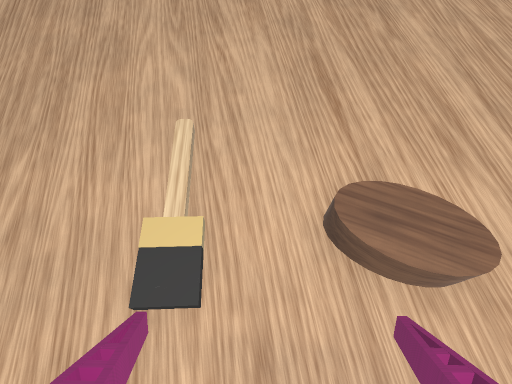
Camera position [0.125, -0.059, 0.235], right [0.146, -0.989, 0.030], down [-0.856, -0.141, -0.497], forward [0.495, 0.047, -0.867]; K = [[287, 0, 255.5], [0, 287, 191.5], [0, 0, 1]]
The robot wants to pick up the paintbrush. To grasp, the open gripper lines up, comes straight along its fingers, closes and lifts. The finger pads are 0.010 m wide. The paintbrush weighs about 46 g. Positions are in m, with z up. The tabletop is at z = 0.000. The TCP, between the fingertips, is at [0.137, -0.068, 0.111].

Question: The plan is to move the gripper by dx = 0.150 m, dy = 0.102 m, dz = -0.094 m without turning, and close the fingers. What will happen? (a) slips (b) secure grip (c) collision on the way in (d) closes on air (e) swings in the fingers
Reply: d

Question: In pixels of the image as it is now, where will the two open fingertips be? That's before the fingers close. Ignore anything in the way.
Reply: [125, 144] and [228, 147]

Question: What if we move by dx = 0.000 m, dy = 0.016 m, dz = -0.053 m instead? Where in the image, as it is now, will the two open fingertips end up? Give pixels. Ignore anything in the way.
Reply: [148, 327] and [324, 330]

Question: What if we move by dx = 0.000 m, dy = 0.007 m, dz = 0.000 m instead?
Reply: [129, 319] and [375, 323]

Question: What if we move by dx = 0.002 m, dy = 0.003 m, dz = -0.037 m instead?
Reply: [165, 324] and [356, 327]

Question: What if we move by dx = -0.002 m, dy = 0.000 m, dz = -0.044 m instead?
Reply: [171, 335] and [358, 338]

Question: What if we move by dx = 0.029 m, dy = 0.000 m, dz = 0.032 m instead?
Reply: [147, 221] and [428, 227]

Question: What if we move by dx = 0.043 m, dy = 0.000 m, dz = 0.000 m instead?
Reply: [178, 221] and [386, 226]

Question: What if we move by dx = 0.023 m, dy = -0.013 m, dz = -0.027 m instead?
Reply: [203, 282] and [392, 286]

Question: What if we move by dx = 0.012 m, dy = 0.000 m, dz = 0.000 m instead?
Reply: [157, 290] and [392, 295]
